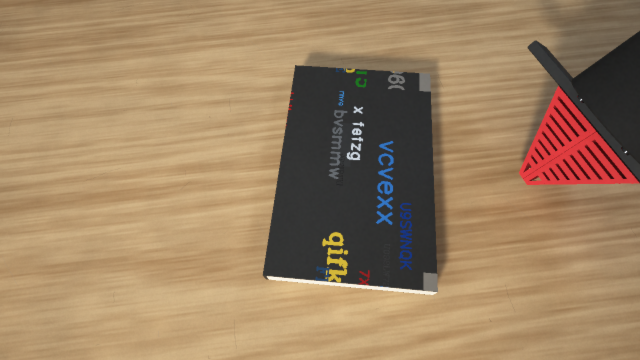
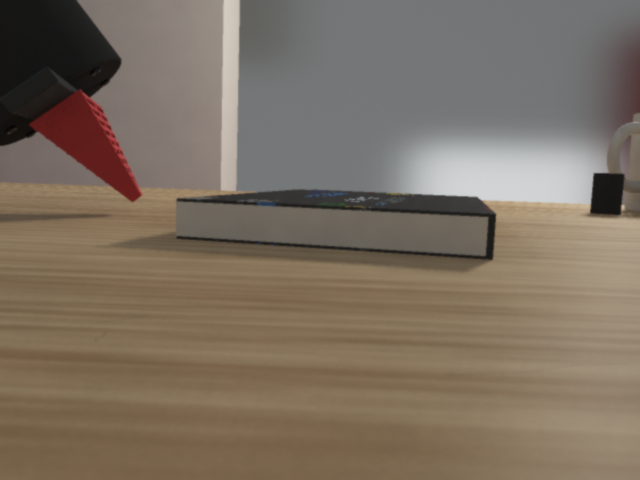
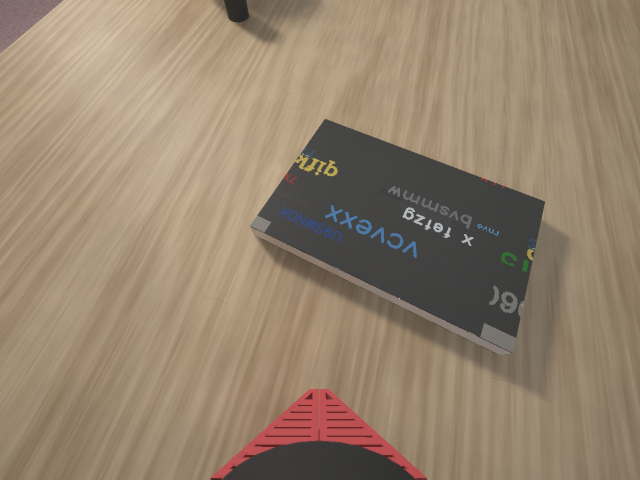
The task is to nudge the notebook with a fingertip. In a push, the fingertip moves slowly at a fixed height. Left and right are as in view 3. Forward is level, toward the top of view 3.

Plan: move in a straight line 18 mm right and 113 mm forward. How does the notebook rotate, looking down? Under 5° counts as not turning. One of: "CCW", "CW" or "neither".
CW
